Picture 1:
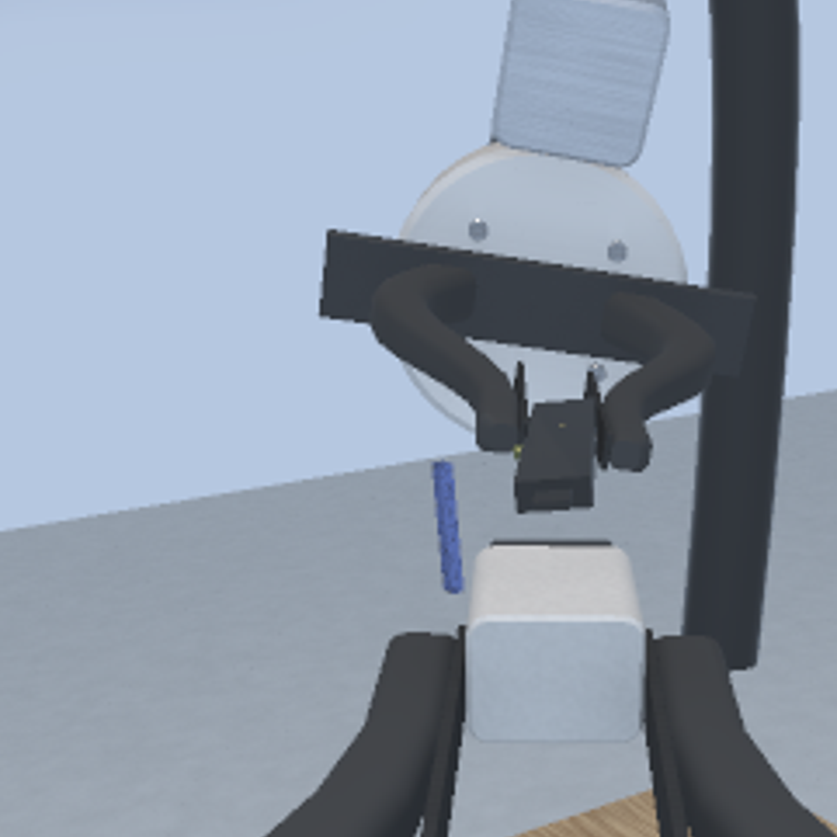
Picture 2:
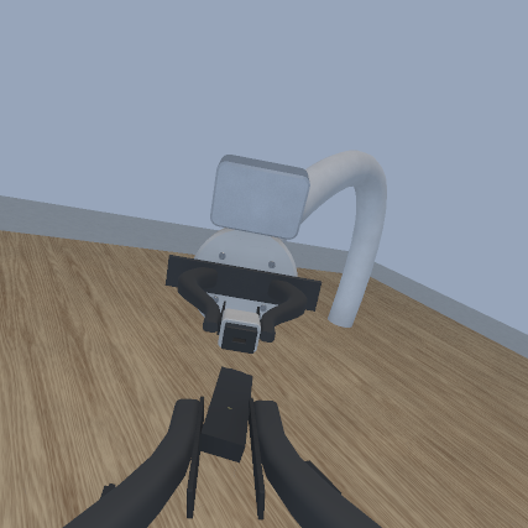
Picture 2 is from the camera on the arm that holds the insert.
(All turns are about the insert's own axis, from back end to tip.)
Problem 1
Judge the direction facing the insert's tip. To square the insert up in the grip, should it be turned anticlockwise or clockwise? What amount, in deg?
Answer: 15 deg clockwise
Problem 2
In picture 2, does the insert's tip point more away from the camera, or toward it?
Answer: away
